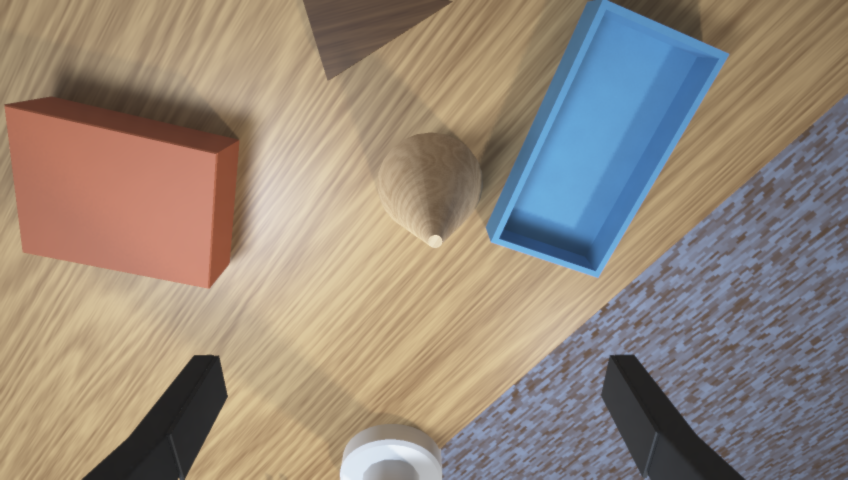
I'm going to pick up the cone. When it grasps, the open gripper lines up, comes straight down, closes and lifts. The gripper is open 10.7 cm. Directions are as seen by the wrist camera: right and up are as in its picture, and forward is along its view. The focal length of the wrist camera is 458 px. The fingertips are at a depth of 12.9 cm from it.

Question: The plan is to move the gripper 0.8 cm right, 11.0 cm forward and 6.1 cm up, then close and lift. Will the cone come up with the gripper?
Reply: No.

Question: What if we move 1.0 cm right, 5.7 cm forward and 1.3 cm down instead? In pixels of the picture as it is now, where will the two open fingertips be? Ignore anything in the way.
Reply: [311, 366] and [574, 365]

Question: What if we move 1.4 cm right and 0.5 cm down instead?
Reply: [274, 395] and [654, 394]
